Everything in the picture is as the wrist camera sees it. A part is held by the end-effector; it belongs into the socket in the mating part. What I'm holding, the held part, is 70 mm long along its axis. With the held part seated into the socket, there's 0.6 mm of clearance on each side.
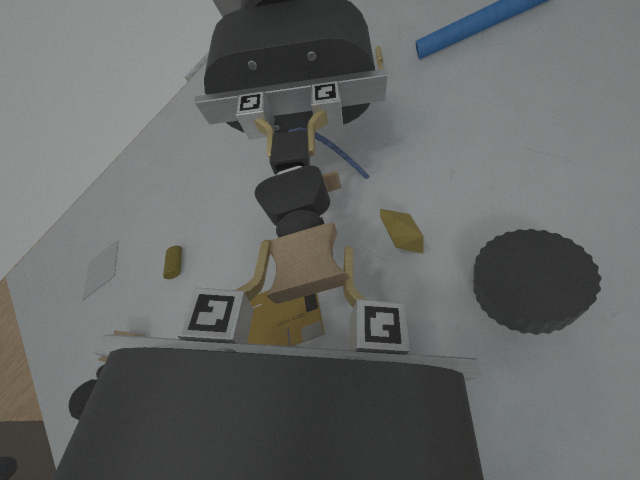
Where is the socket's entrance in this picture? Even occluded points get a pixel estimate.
(289, 166)
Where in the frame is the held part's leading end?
(290, 171)
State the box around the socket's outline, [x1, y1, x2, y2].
[275, 161, 304, 171]
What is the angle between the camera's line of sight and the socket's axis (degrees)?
41.1°
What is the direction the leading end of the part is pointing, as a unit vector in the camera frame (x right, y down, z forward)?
[-0.19, -0.82, 0.54]
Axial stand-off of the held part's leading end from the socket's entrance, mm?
4.2 mm
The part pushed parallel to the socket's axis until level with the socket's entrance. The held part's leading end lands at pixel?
(290, 166)
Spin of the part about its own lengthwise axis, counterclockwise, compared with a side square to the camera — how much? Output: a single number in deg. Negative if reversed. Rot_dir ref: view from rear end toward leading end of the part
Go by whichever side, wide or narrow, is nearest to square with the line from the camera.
12.7
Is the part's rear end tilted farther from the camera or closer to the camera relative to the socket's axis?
closer
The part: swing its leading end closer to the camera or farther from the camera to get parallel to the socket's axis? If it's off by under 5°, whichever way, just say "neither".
neither
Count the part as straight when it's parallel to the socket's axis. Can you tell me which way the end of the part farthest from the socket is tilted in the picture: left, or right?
Right
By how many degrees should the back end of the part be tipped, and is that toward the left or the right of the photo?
8.9°, toward the left.
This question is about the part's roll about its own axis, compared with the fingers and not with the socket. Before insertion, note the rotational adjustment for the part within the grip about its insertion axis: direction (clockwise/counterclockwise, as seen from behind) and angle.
Clockwise, 17.2°
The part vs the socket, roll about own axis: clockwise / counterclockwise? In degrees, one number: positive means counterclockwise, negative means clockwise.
5.9
